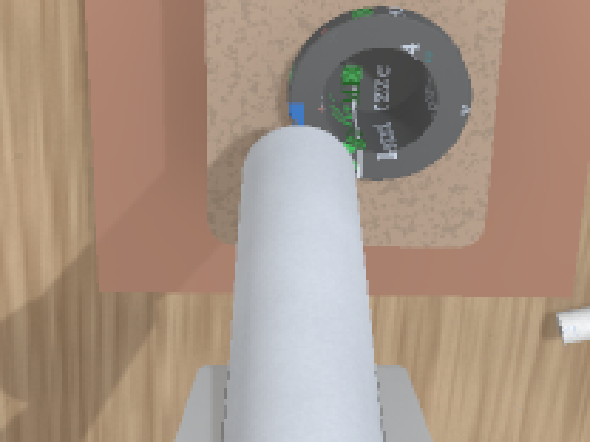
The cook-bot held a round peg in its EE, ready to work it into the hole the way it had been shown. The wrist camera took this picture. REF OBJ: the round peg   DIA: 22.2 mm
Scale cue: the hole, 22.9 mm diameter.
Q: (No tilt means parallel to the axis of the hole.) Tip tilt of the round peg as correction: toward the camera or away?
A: As correction, the tip should be tilted 3° away from the camera.
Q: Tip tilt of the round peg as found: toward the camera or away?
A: As found, the tip is tilted 3° toward the camera.
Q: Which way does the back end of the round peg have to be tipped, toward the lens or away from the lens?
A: Toward the lens
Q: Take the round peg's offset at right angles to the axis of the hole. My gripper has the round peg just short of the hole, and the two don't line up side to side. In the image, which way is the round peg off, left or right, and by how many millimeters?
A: Left, 17.8 mm
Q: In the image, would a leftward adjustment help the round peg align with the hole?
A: No
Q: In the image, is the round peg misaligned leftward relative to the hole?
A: Yes
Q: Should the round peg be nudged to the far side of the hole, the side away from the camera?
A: No
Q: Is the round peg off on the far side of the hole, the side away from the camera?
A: Yes
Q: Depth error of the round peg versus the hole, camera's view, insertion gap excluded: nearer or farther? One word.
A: farther
